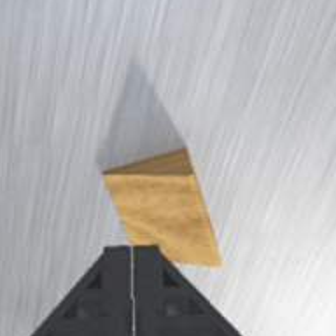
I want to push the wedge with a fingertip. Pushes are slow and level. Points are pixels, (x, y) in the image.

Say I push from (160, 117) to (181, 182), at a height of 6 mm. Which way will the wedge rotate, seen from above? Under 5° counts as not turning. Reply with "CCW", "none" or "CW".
CW
